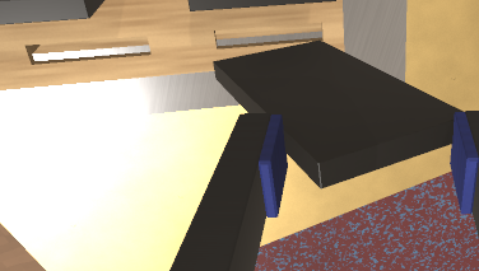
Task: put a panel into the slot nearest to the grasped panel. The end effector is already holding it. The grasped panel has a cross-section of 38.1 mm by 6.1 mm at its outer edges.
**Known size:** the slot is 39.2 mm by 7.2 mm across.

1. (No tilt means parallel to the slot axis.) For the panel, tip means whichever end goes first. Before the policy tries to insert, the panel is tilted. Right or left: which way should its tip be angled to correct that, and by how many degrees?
Right, 19 degrees
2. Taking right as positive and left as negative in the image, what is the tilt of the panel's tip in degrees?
-19°
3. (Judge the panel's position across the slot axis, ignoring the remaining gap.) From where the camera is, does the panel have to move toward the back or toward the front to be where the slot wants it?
front
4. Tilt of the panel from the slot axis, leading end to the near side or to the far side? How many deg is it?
far side, 8°
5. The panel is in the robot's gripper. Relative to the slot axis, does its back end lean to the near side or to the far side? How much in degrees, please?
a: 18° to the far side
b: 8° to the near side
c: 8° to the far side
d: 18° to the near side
b
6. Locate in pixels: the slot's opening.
(270, 35)
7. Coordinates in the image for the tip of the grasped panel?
(270, 58)
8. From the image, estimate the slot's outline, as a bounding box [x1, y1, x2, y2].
[213, 22, 323, 49]
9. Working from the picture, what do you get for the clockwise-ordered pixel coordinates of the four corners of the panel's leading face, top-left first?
(212, 61), (319, 39), (321, 56), (215, 79)
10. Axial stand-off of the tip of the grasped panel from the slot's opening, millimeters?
18.0 mm
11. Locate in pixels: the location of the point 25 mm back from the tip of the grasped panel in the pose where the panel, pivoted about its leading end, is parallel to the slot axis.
(272, 91)
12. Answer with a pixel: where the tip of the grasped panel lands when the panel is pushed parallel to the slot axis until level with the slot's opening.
(268, 39)
